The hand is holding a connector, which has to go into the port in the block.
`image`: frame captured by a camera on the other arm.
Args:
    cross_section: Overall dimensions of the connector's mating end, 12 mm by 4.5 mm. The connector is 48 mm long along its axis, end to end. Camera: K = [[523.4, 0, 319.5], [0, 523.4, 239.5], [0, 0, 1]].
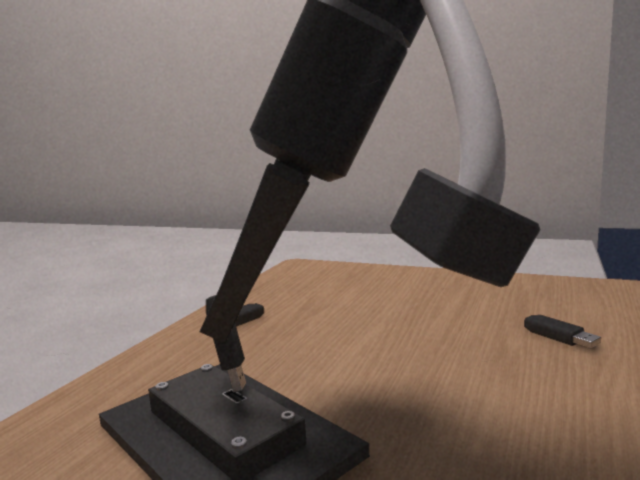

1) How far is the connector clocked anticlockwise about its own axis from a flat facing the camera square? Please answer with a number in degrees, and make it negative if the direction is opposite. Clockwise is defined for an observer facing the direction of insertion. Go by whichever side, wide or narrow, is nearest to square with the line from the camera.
-16
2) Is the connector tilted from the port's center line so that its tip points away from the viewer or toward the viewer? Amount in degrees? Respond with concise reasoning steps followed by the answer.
If it were straight, the connector would be seen about 62° from end-on
It's seen about 75° from end-on
Its rear end leans 75 - 62 = 13° away from the viewer, so its tip points toward the viewer
So: 13 deg toward
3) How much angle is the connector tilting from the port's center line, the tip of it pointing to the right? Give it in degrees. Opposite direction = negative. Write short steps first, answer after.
Tip at (240,387)
30 mm back along its center line: (224,330)
If it were straight, that would be at (234,332)
The difference has a component of 9.8 px to the left
At about 2.04 px/mm, that's 9.8 / 2.04 = 4.8 mm
Its rear end leans asin(4.8 / 30) = 9° that way, so its tip points to the right
So: 9
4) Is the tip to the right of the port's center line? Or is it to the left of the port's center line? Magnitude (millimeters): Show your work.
Tip at (240,387), port at (234,396)
Gap along the axis ≈ 2.9 mm
Pushed straight in, it lands at (240,392)
Its miss has a component of 6.4 px to the right
Scale that way ≈ 2.02 px/mm
Offset = 6.4 / 2.02 = 3.2 mm
So: 3.2 mm right
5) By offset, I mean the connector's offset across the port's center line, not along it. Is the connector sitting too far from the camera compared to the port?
Yes
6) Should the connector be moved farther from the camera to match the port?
No
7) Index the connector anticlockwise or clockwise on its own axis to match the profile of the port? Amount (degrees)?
43 deg anticlockwise
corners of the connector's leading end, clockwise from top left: (238,384), (246,382), (242,390), (233,392)
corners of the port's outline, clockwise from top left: (223,393), (231,389), (245,398), (237,402)
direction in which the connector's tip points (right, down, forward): [0.26, 0.97, 0.04]
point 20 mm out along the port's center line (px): (230,359)
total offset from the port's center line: 3.9 mm
